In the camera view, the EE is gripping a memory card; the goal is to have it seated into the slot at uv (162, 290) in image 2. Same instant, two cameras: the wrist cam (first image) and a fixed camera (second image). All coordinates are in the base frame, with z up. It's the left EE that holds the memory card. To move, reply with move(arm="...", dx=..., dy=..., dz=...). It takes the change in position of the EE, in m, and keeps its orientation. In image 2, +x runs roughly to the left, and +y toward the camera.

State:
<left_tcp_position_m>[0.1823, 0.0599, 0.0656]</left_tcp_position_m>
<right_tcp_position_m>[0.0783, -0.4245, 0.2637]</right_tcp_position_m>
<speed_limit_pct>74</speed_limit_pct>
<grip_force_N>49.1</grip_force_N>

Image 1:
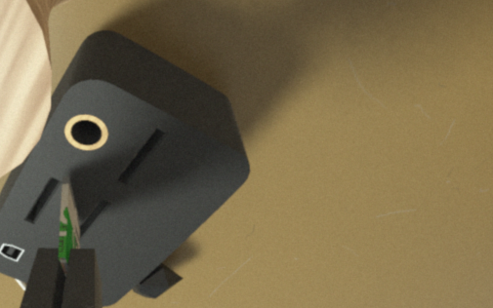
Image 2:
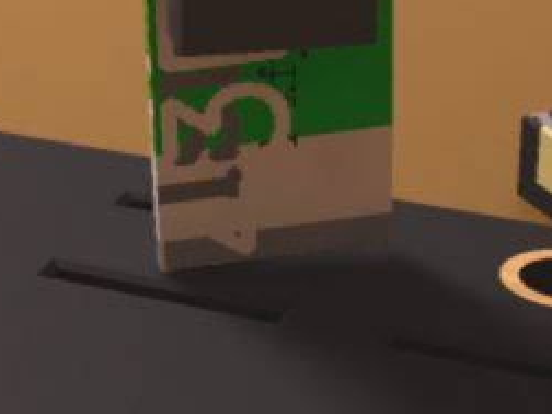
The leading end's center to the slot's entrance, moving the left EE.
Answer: move(arm="left", dx=0.0116, dy=0.0067, dz=-0.0010)

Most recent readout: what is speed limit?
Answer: 74%
